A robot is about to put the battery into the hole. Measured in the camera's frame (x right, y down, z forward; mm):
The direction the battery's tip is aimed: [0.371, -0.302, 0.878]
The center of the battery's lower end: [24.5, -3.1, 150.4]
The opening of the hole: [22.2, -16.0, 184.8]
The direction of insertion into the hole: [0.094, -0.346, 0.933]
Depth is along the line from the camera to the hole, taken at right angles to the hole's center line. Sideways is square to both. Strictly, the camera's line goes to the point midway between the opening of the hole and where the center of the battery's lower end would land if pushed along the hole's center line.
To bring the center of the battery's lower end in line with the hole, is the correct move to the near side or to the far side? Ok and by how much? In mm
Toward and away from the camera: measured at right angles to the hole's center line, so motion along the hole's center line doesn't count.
Near side, 1 mm
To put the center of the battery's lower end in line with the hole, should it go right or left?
Left
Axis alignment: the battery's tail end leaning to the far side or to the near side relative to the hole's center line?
Near side
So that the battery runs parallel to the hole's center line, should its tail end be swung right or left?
Right
